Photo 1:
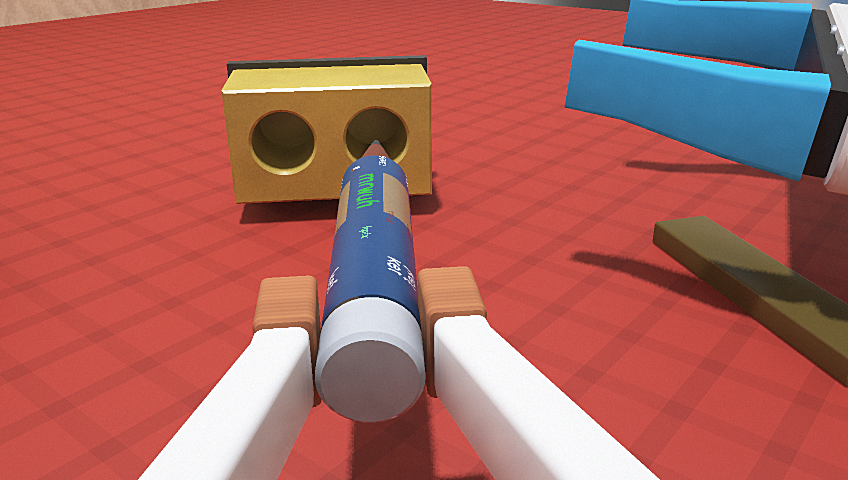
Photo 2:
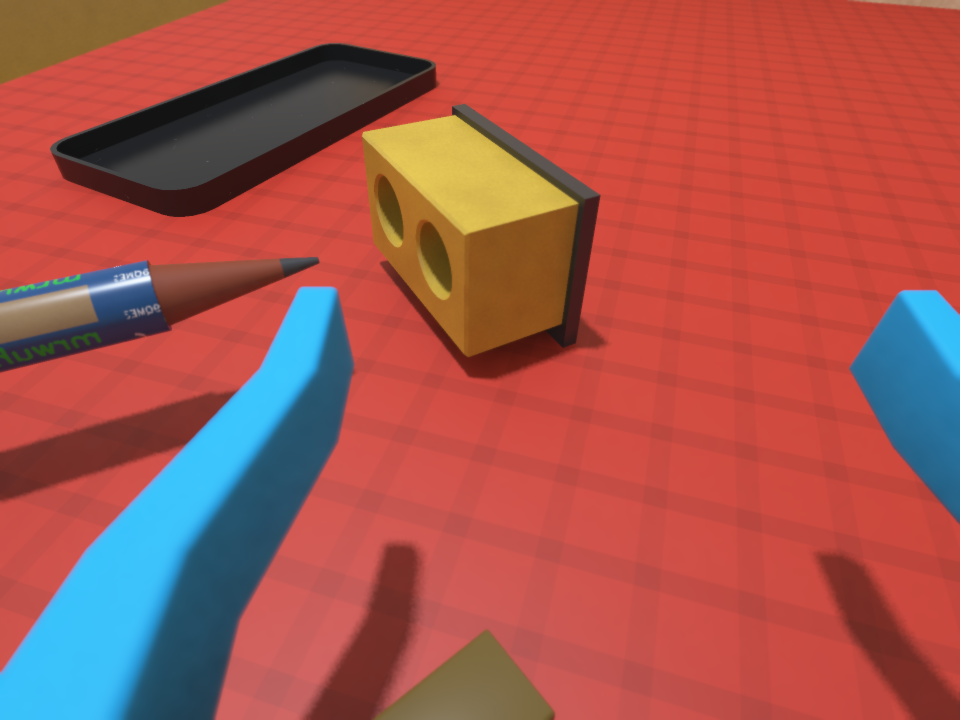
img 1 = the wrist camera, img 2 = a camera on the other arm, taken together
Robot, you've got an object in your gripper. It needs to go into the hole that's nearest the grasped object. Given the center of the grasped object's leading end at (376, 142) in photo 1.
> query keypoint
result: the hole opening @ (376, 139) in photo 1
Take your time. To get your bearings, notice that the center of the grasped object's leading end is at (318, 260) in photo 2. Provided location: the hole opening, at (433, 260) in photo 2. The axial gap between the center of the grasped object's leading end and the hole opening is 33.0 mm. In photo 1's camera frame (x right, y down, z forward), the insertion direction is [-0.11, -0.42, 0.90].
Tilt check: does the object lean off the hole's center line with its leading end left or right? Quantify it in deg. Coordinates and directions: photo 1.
right, 3 degrees
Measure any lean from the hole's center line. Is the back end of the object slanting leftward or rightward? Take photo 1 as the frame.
It slants leftward.
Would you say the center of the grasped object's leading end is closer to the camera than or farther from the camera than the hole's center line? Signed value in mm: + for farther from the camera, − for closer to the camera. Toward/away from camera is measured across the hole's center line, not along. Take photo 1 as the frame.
-9.0
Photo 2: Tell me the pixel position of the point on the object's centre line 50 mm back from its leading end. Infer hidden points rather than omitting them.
(112, 306)
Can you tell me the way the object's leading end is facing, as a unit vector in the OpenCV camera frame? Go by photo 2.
[0.90, -0.28, 0.34]
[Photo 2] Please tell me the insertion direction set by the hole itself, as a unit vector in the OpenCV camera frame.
[0.87, -0.31, 0.38]
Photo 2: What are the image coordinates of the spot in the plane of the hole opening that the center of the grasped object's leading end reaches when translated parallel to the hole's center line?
(429, 231)
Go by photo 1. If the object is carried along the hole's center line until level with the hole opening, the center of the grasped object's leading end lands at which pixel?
(371, 115)
